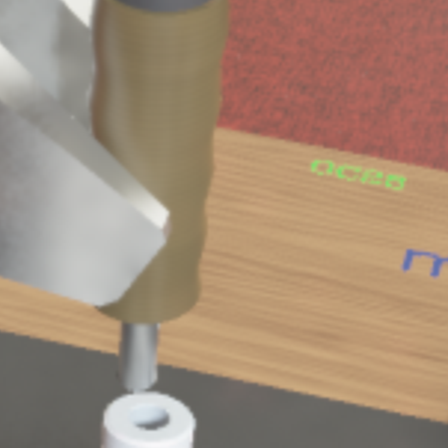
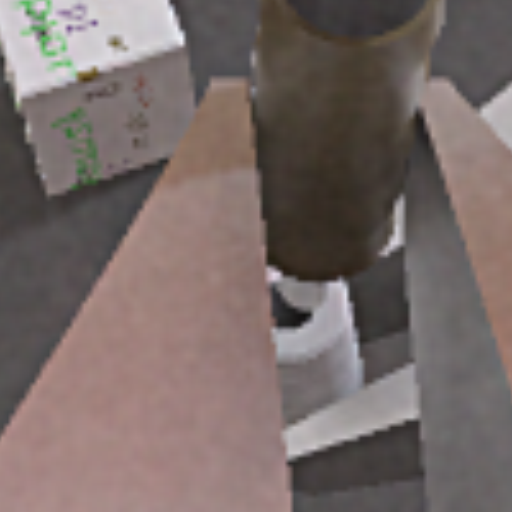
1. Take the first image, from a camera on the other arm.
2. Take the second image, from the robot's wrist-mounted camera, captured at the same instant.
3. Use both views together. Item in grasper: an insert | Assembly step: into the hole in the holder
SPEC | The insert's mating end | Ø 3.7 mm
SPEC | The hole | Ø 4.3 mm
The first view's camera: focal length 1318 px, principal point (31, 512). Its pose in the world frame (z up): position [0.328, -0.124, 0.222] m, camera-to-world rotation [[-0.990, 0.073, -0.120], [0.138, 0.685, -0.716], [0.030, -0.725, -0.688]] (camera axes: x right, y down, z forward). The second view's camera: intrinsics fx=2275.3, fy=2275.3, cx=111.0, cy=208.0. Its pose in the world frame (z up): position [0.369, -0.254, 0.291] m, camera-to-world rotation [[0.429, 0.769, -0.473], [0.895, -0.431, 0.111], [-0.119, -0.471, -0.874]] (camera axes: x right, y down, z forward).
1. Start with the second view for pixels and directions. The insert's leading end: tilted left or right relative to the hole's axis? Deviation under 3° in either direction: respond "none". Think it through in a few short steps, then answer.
Leading end at (304, 287)
30 mm back along its center line: (339, 74)
If it were straight, that would be at (259, 85)
The difference has a component of 79.7 px right
At about 16.36 px/mm, that's 79.7 / 16.36 = 4.9 mm
Its back end leans asin(4.9 / 30) = 9° that way, so its leading end points left
Answer: left

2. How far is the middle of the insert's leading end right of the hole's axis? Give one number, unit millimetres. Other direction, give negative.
1.6

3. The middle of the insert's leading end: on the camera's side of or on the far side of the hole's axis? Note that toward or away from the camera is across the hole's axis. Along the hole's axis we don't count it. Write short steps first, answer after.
The second view: leading end at (304, 287), hole at (286, 304)
The first view: leading end at (136, 378), hole at (149, 416)
Let g be the gap along the axis, d the offset away from the second view's camera, and s the offset to the right in the second view
s ≈ 1.6 mm
In the second view it looks 0.9 mm out along the axis: 0.42 g + 0.91 d - 0.01 s = 0.9
In the first view it looks 3.6 mm out along the axis: 0.81 g - 0.01 d - 0.59 s = 3.6
Solving: g = 5.6 mm, d = -1.6 mm
Answer: camera's side
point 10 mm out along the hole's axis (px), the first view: (156, 334)
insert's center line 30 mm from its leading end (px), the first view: (153, 112)
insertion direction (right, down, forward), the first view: [-0.02, 0.76, 0.65]
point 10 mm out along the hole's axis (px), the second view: (273, 247)
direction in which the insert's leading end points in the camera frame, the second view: [0.00, 0.47, 0.88]
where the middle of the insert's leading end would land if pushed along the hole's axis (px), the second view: (311, 318)
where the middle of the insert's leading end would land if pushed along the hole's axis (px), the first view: (132, 424)

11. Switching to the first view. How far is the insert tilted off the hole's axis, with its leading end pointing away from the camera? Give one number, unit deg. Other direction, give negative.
9

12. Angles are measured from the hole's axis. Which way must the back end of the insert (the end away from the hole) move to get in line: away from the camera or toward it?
Away from the camera
